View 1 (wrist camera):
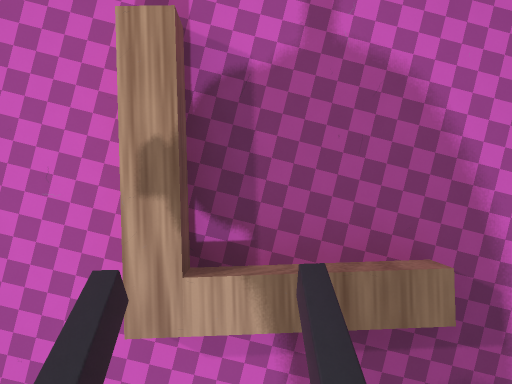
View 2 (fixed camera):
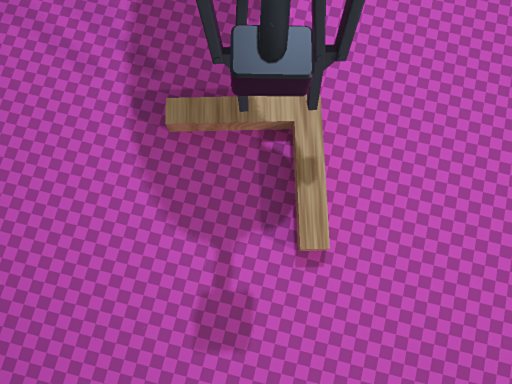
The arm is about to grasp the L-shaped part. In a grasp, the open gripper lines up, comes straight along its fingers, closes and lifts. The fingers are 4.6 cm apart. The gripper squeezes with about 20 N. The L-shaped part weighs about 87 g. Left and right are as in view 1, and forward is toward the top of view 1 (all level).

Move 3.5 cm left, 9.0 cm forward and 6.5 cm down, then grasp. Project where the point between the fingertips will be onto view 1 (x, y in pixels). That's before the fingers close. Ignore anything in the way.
(145, 42)

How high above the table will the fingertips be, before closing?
1.9 cm

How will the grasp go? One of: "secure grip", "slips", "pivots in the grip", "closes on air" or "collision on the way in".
secure grip
